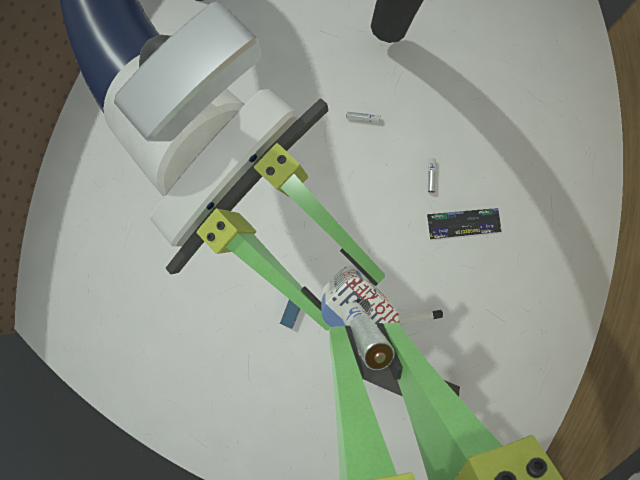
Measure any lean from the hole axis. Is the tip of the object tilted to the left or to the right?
The tip is tilted to the left.
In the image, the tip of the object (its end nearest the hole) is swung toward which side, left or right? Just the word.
left
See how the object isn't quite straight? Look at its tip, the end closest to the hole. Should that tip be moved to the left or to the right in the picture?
Right
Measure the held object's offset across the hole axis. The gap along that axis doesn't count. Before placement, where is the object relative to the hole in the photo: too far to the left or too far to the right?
It's too far to the left.
